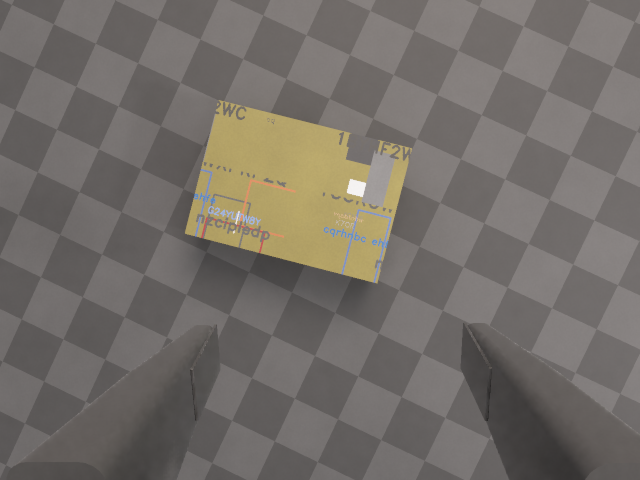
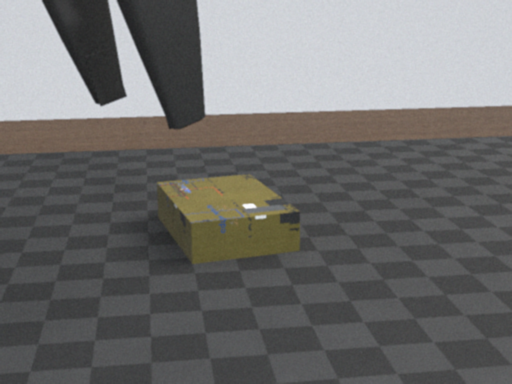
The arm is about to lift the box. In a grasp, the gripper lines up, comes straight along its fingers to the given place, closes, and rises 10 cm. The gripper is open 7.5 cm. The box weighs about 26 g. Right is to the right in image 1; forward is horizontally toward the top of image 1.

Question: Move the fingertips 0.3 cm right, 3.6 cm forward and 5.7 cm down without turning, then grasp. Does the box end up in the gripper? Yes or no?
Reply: No

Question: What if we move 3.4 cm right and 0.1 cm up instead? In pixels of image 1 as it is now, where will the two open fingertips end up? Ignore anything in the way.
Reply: (326, 348) and (574, 347)

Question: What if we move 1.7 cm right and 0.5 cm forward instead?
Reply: (273, 332) and (518, 330)
